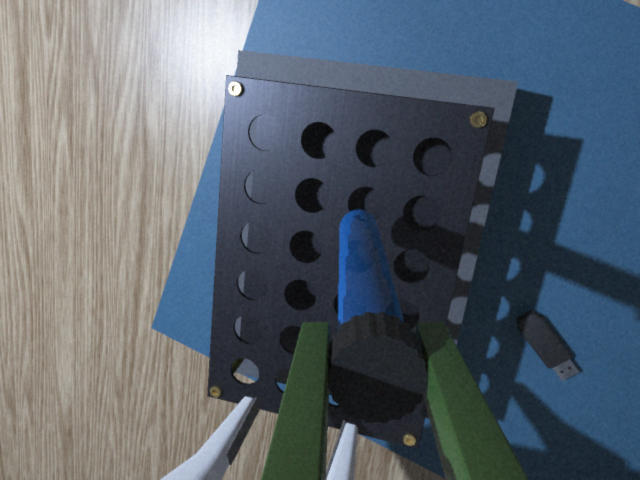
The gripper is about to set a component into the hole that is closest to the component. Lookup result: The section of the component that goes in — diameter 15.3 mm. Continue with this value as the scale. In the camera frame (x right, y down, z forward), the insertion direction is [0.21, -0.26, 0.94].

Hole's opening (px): (365, 204)
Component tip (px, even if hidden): (358, 227)
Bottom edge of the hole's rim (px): (365, 222)
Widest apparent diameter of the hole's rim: 36 px
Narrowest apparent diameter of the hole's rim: 35 px
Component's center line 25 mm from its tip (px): (360, 246)
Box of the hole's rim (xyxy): [347, 186, 383, 222]
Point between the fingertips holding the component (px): (372, 344)
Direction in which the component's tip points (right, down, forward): [0.05, -0.30, 0.95]
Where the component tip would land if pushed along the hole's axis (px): (366, 213)

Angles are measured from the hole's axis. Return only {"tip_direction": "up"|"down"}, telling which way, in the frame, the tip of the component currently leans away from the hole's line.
{"tip_direction": "up"}

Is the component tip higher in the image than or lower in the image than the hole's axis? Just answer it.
Lower

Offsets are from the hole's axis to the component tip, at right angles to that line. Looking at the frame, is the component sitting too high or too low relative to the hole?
Too low

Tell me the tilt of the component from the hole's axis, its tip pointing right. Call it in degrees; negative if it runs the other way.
-9.6
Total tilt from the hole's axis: 9.8°
